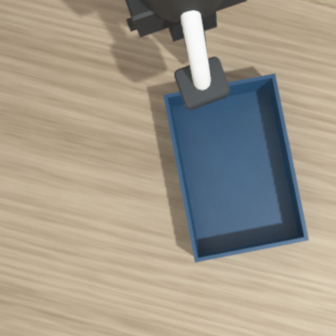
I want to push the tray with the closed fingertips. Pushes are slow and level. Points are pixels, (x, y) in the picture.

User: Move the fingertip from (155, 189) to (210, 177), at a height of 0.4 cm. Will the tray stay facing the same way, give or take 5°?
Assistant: Yes.
